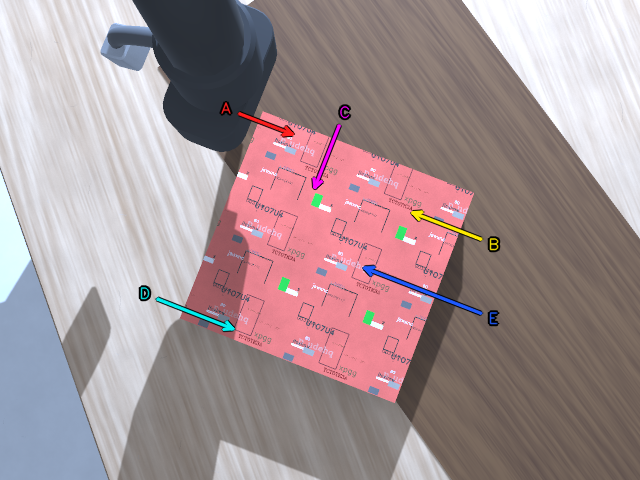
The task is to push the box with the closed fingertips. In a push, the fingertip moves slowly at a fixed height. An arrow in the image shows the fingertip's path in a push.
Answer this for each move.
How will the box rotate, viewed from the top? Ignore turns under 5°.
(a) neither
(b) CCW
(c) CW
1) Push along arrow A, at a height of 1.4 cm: c
